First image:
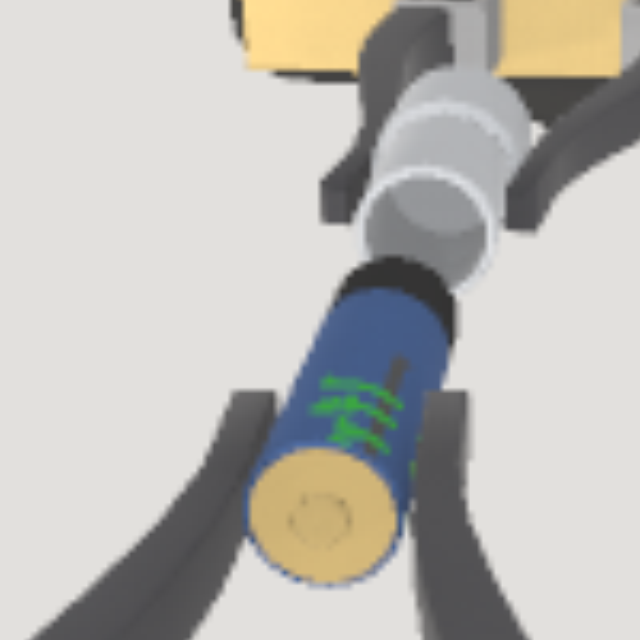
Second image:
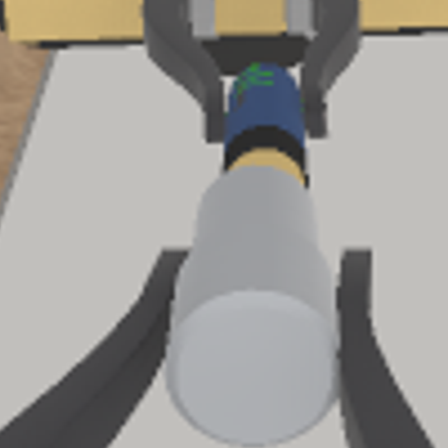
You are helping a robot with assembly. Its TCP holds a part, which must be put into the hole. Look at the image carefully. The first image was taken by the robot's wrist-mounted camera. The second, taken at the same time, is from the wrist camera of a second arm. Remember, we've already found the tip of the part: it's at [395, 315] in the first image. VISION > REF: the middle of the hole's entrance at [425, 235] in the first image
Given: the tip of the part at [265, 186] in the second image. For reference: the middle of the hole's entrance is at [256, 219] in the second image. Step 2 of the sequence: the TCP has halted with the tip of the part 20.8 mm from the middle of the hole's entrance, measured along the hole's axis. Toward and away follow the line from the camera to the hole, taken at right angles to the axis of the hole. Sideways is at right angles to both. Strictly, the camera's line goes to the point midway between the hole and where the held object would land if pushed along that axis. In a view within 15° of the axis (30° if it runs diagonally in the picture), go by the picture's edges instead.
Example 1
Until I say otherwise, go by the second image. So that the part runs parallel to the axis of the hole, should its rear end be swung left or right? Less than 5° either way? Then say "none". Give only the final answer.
none
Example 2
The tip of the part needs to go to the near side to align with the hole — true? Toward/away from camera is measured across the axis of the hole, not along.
yes
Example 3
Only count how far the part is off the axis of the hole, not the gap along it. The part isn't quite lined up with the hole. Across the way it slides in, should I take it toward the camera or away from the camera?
toward
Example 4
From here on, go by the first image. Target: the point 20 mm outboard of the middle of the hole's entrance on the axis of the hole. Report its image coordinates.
[405, 290]
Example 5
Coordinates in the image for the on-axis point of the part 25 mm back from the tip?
[363, 403]
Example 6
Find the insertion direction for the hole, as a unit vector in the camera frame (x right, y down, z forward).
[0.05, -0.36, 0.93]
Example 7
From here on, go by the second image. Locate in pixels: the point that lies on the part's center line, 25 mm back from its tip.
[265, 138]
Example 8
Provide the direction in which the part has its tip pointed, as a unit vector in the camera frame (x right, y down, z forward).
[0.11, 0.38, -0.92]
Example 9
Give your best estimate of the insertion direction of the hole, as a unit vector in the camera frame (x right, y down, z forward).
[0.12, 0.38, -0.92]
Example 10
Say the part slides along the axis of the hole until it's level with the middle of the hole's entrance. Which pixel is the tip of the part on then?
[265, 235]
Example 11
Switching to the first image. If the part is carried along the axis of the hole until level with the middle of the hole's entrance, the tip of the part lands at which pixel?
[417, 256]
